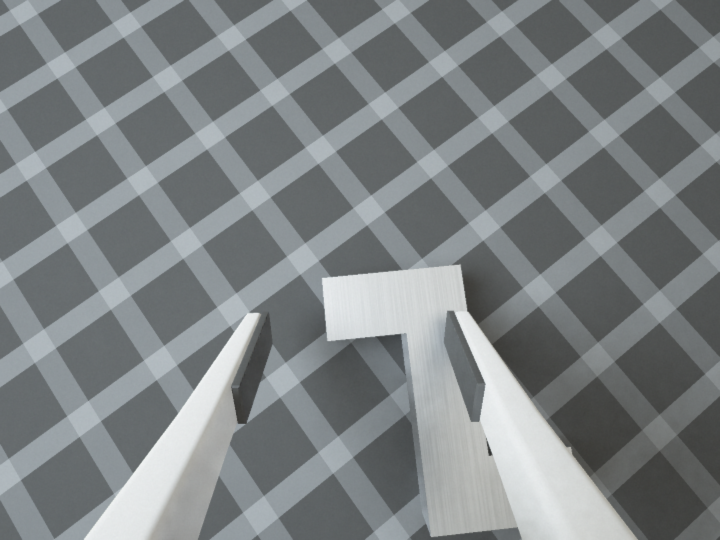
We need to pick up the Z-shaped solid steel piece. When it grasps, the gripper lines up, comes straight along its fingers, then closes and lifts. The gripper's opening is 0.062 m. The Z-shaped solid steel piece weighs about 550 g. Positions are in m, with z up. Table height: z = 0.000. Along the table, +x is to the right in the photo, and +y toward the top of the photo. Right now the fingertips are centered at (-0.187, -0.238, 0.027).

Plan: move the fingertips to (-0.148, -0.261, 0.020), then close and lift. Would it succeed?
Yes.
